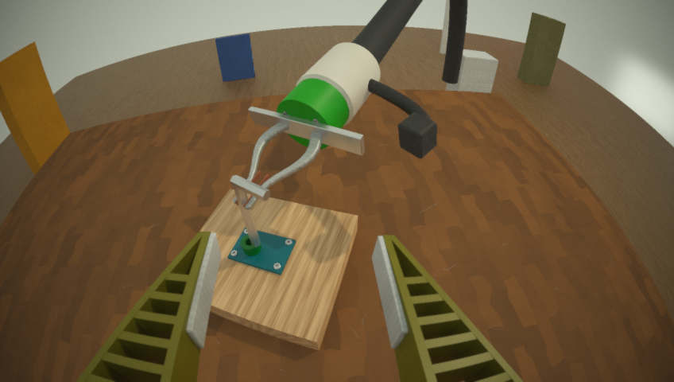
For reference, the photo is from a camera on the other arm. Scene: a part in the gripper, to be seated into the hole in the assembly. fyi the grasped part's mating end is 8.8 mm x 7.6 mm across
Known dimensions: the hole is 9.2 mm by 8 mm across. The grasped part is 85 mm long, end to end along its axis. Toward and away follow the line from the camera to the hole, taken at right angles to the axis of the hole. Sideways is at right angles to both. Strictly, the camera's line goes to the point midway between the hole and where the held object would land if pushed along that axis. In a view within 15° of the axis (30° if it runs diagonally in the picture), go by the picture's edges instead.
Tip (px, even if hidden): [256, 244]
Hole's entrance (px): [249, 241]
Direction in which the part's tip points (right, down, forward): [-0.03, 0.71, 0.71]
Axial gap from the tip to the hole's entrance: 0 mm
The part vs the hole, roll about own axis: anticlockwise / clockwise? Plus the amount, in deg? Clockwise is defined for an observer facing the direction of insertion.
Unclear from this view: somewhere between 32° clockwise and 2° anticlockwise. A closer look or another angle would help.
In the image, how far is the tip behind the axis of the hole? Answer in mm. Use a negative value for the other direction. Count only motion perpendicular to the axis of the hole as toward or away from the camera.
-6
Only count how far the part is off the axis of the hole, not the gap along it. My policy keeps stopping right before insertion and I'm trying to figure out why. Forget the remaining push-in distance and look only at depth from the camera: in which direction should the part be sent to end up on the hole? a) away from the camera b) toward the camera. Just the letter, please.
a
